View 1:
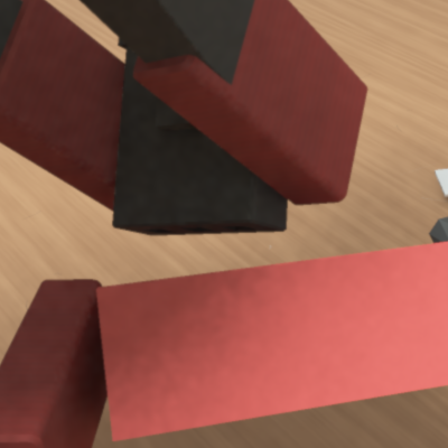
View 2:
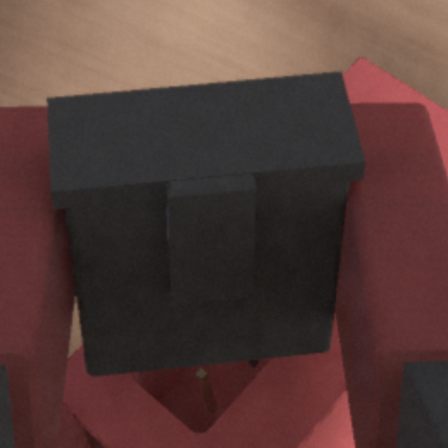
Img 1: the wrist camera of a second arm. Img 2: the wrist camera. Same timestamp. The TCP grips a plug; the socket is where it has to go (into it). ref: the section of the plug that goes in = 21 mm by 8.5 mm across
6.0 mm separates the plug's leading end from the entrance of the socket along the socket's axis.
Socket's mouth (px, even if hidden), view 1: (237, 273)
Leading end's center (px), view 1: (197, 229)
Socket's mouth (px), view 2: (243, 318)
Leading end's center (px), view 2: (204, 323)
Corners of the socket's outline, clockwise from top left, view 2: (281, 210), (355, 264), (200, 438), (127, 375)
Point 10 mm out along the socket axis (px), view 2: (231, 269)
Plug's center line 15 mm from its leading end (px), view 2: (203, 218)
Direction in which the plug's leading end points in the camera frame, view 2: [0.02, 0.72, 0.70]
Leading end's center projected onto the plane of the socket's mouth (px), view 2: (212, 351)
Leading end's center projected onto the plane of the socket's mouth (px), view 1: (203, 277)
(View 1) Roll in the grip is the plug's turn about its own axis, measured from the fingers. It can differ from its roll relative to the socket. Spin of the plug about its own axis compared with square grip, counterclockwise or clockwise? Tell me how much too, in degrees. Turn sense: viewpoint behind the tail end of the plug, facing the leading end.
6.2° counterclockwise
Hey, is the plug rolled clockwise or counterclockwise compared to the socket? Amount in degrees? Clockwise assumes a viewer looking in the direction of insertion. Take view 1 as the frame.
40.2° clockwise
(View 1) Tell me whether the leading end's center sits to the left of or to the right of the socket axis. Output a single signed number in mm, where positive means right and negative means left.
-4
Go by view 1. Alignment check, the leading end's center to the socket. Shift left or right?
Right
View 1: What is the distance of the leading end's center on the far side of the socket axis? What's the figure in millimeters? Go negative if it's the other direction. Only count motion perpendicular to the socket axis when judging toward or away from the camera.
0
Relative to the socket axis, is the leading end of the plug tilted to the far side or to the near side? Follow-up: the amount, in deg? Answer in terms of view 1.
2.0° to the near side
